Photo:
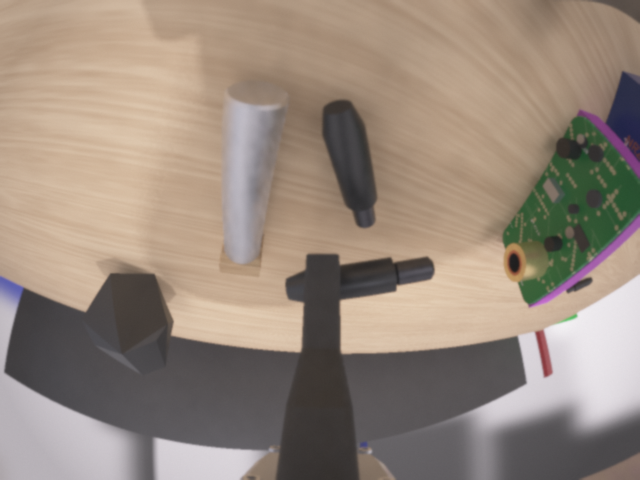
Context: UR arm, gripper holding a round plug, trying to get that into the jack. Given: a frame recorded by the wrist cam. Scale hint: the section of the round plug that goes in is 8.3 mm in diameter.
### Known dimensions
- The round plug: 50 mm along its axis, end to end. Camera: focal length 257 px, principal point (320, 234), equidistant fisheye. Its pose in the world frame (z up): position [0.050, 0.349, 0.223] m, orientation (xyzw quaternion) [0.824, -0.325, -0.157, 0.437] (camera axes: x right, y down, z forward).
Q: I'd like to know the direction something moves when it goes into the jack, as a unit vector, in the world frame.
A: [0.79, -0.61, 0.00]

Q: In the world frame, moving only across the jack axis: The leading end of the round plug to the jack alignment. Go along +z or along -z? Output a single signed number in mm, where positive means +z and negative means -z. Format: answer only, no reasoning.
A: -2.7

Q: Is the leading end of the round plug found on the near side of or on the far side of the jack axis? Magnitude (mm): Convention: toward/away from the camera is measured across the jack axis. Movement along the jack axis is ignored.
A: 11.7 mm to the near side

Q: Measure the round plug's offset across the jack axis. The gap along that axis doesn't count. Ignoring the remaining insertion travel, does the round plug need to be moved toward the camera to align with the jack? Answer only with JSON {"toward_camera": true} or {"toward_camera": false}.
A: {"toward_camera": false}

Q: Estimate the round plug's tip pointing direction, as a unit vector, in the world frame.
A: [0.84, -0.54, -0.05]

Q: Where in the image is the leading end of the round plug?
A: (432, 267)

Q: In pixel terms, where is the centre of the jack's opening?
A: (514, 262)

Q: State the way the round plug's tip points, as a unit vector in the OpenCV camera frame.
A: [0.98, -0.15, -0.09]

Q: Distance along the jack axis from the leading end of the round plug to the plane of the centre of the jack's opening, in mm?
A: 46.2 mm

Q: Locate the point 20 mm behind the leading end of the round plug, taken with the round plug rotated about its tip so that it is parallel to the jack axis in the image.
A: (375, 272)
